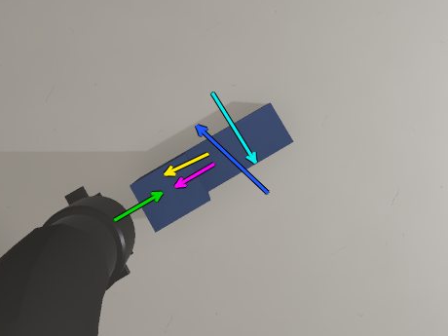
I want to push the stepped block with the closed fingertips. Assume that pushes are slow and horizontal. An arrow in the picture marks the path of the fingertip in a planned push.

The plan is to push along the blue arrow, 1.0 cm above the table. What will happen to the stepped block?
It slides, and turns counterclockwise by about 50° (seen from above).
